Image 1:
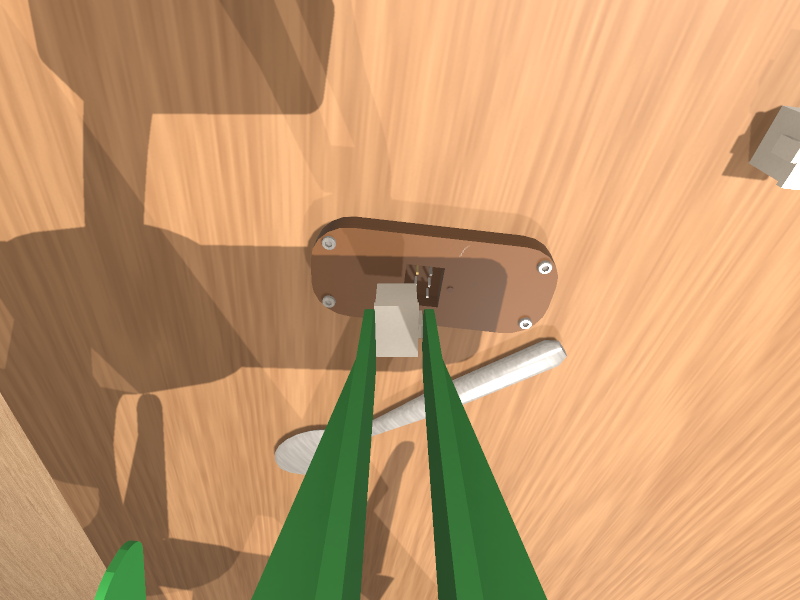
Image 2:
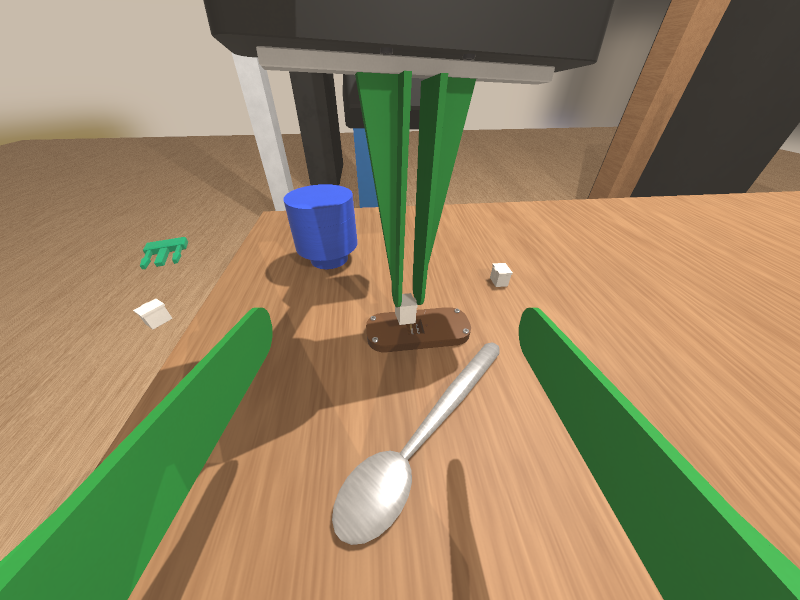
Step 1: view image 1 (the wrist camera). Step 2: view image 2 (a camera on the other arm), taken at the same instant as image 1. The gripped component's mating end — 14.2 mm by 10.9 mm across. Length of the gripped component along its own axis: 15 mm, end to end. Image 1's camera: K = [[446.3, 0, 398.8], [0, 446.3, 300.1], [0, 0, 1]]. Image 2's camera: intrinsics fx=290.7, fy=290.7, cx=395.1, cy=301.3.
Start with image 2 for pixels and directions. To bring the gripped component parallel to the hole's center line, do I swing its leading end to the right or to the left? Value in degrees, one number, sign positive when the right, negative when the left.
0.7
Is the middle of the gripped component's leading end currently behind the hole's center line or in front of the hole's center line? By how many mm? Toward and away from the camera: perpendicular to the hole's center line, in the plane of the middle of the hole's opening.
2.1 mm in front
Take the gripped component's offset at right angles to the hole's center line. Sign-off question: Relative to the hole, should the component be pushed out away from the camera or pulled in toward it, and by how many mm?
Out away from the camera, 2.1 mm
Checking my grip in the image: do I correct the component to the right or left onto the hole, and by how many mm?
Right, 7.0 mm
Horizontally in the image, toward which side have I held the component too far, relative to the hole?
The left.
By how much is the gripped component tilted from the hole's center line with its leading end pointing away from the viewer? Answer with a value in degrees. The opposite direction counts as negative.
-8.8
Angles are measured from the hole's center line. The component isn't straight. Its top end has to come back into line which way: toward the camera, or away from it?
toward
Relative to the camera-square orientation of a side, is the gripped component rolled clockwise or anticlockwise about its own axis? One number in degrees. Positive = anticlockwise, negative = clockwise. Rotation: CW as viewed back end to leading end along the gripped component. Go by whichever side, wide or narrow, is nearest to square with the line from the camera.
15.8
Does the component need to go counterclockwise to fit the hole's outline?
No
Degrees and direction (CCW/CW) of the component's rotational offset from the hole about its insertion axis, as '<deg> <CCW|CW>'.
5.8 CCW
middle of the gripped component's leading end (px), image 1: [396, 304]
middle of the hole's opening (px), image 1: [422, 286]
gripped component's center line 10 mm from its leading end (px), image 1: [396, 322]
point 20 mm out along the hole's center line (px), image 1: [421, 328]
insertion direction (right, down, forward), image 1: [0.06, -0.60, 0.80]
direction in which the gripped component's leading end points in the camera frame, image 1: [0.00, -0.48, 0.88]
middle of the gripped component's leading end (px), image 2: [404, 318]
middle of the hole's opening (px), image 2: [414, 326]
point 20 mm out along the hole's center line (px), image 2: [415, 305]
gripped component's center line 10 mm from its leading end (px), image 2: [405, 305]
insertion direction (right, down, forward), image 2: [0.01, 0.77, 0.64]
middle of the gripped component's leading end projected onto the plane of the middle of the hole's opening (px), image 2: [404, 328]
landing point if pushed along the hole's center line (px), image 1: [398, 285]
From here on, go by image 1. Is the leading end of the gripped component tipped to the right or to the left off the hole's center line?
left
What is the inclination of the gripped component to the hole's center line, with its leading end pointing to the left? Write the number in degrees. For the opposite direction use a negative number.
2.8
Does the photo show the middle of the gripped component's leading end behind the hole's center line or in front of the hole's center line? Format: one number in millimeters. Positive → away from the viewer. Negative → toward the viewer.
0.3
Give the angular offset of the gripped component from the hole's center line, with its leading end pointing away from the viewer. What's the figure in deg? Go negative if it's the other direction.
8.3
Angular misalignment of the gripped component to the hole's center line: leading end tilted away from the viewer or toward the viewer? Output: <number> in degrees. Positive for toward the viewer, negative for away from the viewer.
-8.3
